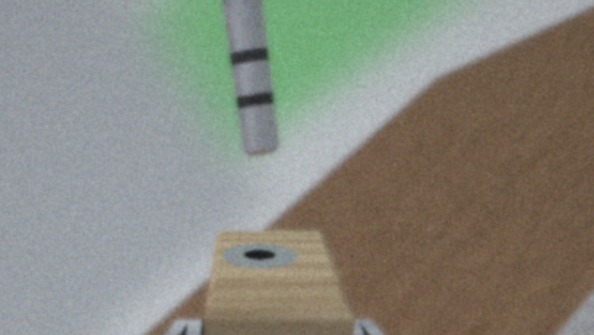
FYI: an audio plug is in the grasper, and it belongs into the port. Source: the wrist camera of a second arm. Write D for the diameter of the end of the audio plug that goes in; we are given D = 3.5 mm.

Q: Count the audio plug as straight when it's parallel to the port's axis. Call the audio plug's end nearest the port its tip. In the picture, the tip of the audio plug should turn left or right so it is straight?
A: left

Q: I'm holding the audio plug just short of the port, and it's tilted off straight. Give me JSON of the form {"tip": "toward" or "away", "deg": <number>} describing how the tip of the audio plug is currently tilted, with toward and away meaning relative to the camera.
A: {"tip": "toward", "deg": 6}

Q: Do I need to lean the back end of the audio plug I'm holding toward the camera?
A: Yes.

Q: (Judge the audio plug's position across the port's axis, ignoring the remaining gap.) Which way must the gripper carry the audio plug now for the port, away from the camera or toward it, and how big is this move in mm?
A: Away from the camera, 7.6 mm.
